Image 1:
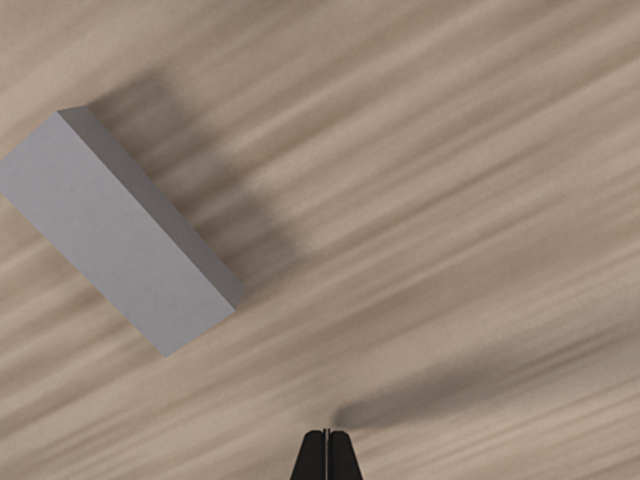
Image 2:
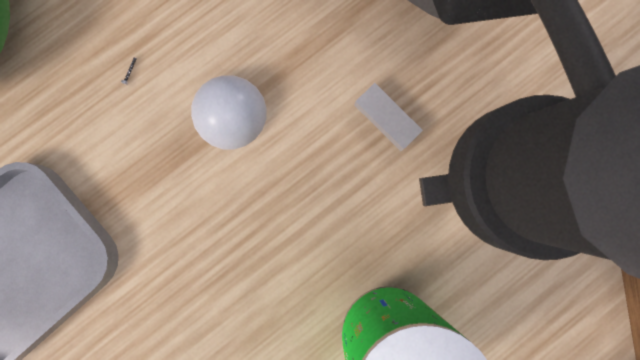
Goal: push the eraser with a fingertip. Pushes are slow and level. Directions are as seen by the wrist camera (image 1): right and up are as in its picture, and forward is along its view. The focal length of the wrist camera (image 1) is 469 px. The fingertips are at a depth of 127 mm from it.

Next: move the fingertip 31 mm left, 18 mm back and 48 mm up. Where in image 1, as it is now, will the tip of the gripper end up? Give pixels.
(197, 265)

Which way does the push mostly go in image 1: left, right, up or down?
up

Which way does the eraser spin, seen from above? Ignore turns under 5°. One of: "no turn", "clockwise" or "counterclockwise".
counterclockwise

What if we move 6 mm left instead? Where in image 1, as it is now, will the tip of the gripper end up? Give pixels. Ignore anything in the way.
(306, 438)
